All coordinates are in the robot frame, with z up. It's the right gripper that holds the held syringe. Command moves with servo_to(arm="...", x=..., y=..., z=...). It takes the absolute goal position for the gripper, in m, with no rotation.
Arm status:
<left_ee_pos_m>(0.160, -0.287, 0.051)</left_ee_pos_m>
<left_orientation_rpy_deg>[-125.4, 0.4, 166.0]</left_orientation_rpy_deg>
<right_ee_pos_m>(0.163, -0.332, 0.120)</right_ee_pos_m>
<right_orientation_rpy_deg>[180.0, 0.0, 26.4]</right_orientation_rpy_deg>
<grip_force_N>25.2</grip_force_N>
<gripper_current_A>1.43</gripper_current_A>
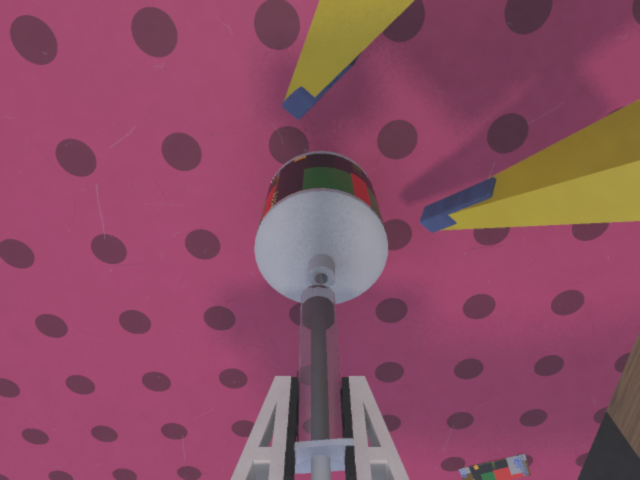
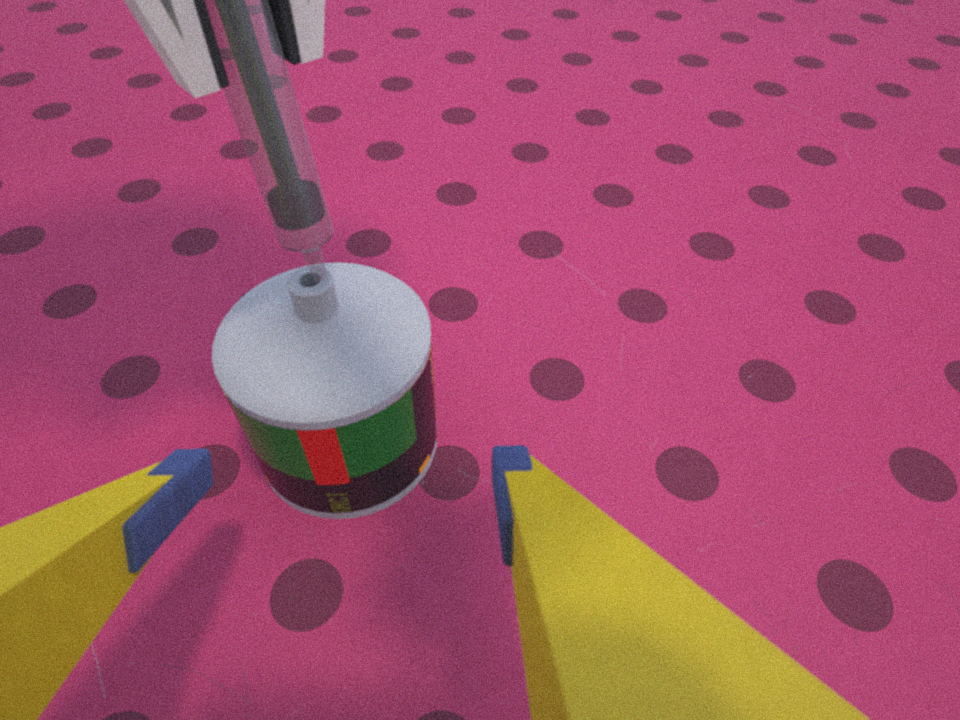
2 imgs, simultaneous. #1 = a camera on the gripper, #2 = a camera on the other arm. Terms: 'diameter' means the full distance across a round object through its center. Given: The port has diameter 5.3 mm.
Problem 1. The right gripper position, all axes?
(0.163, -0.332, 0.120)
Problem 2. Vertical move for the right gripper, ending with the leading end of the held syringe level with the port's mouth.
servo_to(arm="right", x=0.163, y=-0.332, z=0.118)
